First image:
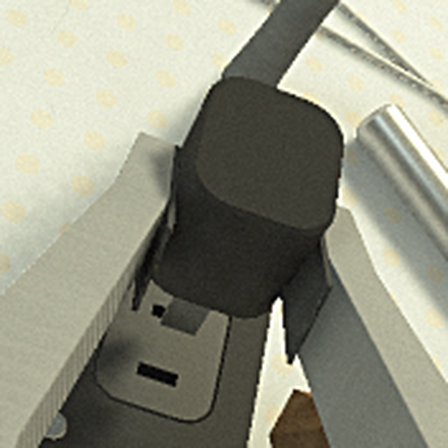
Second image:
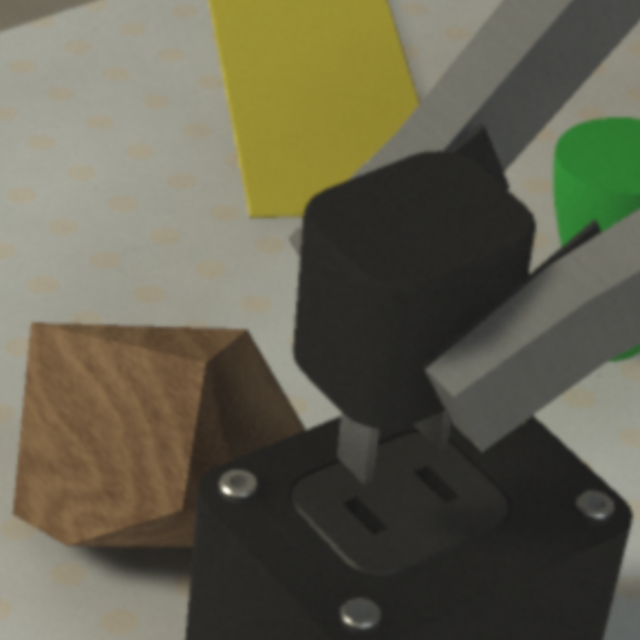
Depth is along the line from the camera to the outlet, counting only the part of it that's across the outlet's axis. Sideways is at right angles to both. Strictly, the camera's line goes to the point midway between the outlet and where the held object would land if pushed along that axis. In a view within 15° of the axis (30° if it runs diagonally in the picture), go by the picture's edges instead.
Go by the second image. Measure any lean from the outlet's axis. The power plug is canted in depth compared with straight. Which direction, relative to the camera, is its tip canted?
Away from the camera

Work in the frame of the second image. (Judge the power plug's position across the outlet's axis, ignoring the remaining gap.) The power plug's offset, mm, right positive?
-2 mm

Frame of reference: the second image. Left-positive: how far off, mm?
2 mm

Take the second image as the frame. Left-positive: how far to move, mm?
-2 mm

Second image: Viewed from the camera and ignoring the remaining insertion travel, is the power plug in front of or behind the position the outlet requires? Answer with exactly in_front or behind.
in_front
